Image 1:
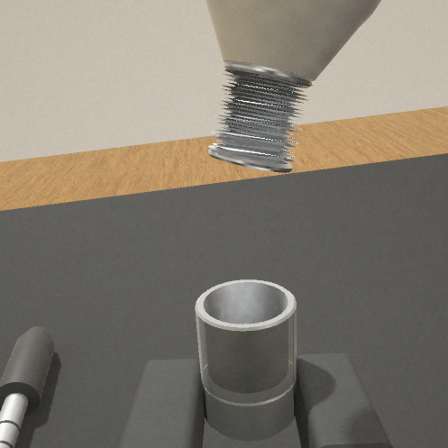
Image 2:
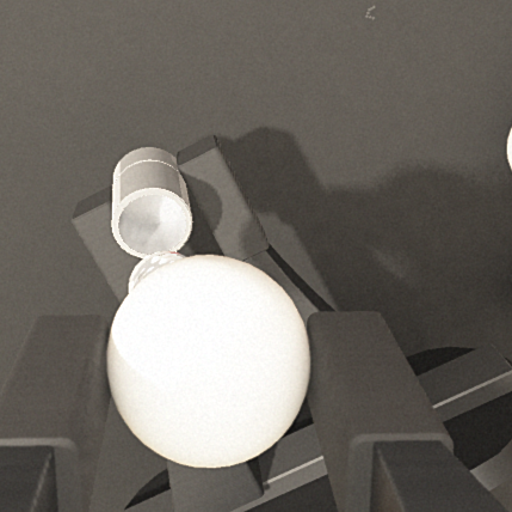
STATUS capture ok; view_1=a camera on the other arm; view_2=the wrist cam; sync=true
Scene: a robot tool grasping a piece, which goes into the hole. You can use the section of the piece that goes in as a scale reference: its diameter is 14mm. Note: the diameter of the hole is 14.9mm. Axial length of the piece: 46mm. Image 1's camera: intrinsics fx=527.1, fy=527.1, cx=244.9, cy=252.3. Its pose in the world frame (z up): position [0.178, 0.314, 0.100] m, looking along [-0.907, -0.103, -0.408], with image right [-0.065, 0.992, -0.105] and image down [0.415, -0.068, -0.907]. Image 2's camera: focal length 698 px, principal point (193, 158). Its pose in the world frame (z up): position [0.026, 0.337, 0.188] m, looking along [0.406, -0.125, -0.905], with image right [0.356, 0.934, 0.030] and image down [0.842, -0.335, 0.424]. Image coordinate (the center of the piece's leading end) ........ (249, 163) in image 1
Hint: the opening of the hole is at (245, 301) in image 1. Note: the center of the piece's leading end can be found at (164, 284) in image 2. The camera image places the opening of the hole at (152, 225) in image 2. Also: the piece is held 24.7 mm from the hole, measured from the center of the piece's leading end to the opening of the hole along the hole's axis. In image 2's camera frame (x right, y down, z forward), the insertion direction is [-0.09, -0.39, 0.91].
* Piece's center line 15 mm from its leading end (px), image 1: (270, 64)
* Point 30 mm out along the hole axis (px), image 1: (238, 129)
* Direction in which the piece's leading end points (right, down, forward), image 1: [-0.20, 0.94, 0.26]
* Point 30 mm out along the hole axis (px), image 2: (158, 305)
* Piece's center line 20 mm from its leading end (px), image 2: (189, 326)
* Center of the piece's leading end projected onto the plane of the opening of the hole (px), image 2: (158, 221)
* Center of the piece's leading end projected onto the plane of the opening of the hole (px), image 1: (254, 300)
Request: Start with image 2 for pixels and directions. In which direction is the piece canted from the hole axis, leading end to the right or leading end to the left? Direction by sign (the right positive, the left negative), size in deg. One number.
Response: -10
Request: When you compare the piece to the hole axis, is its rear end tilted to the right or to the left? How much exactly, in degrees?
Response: 10 deg right
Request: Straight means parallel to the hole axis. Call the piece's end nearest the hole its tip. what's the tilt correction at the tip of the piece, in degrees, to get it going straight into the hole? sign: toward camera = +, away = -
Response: +13°
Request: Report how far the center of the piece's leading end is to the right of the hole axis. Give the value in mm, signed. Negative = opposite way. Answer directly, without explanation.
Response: 1.4
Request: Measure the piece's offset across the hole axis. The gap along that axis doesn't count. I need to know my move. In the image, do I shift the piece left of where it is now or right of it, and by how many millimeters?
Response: Left of it, 1.4 mm
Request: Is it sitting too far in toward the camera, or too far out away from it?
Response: Too far in toward the camera
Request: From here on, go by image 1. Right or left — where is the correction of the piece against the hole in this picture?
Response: Left
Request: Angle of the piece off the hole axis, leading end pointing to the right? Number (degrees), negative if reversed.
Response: -14
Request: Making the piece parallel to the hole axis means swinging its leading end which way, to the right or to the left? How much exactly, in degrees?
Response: 14 deg right
